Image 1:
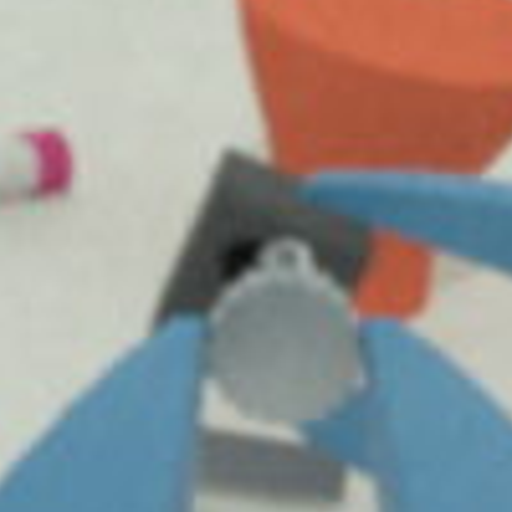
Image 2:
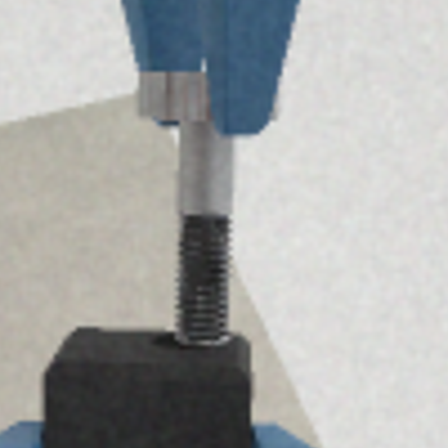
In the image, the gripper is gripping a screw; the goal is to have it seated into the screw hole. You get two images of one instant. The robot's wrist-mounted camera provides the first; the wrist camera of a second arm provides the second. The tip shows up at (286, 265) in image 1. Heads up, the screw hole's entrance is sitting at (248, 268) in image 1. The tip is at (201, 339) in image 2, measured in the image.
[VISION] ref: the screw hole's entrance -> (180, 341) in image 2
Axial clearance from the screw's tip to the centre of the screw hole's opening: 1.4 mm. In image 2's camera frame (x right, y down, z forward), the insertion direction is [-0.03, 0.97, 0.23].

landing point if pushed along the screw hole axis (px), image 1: (286, 262)
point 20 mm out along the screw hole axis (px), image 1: (244, 313)
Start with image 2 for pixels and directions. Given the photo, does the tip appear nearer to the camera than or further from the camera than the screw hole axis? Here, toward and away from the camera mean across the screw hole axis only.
nearer
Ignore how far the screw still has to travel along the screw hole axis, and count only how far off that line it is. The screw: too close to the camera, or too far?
Too close
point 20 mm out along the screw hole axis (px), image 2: (184, 203)
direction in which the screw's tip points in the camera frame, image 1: [-0.04, -0.29, 0.96]
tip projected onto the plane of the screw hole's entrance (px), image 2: (201, 349)
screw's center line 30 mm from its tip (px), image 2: (207, 123)
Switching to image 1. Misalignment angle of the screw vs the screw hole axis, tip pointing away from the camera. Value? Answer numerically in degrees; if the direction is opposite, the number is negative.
0
